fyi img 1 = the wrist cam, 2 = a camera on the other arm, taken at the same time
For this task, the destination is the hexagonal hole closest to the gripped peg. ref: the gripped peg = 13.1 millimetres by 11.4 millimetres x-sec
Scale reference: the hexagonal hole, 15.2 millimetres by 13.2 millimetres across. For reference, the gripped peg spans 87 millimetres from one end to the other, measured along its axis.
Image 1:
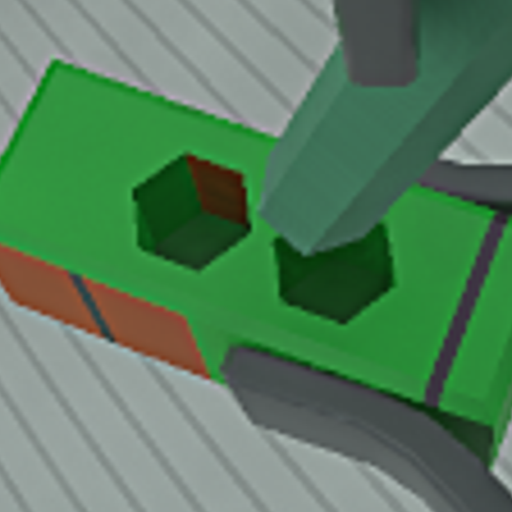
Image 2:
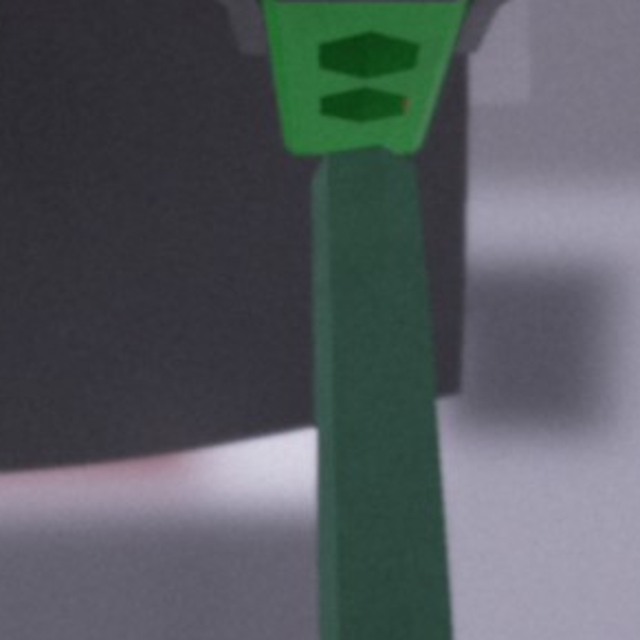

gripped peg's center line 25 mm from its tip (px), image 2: (372, 359)
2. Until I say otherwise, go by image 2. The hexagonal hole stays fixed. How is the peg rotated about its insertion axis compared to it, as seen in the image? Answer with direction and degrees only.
clockwise 16.9 degrees
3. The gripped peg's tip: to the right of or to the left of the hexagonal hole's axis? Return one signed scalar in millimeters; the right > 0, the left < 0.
-1.0
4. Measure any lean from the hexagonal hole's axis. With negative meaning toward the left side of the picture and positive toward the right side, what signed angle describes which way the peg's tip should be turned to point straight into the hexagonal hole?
+2.0°
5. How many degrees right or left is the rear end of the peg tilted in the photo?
2.0° right.
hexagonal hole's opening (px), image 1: (334, 262)
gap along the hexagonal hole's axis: 15.4 mm
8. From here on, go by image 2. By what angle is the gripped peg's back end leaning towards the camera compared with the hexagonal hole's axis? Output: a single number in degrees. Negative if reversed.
17.2
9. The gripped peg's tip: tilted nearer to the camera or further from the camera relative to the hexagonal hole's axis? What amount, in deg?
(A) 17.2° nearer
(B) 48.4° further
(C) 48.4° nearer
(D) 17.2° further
D
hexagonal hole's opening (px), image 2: (368, 56)
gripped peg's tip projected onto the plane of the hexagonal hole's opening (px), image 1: (324, 251)
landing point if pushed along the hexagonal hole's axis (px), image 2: (361, 61)
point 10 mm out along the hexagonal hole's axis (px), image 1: (329, 228)
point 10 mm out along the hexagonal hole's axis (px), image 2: (369, 128)
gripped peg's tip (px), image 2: (363, 173)
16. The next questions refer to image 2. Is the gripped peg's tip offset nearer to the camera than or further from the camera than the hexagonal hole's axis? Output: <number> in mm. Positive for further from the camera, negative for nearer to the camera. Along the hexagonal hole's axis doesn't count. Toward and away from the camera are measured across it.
1.5
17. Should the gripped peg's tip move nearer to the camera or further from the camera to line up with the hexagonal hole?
nearer
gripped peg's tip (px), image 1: (315, 196)
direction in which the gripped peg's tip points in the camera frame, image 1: [-0.29, 0.37, 0.88]
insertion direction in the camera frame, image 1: [-0.02, 0.50, 0.87]
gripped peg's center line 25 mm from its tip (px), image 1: (371, 122)
